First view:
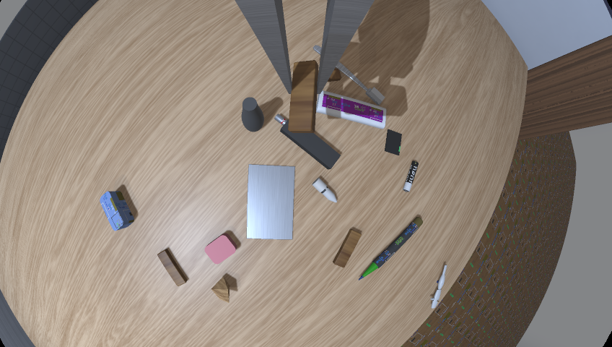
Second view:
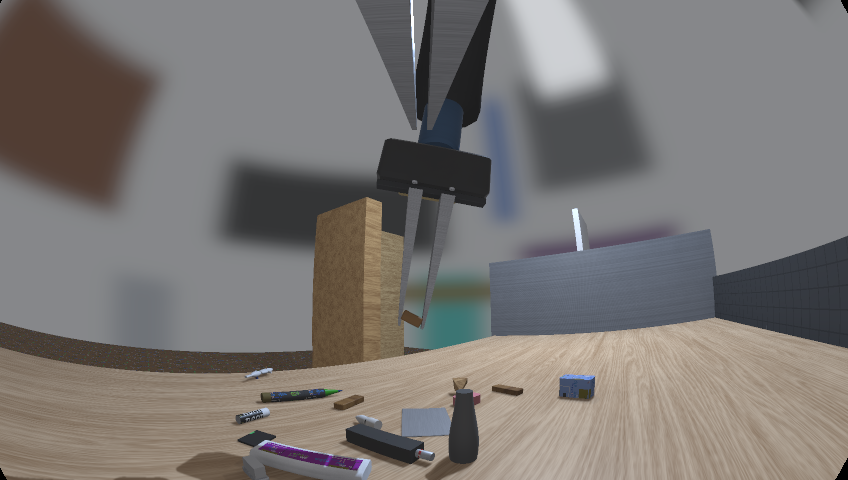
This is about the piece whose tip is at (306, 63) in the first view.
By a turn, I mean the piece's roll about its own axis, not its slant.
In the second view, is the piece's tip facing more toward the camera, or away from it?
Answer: toward
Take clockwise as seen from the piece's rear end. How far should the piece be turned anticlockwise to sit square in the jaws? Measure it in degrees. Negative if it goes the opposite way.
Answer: -19
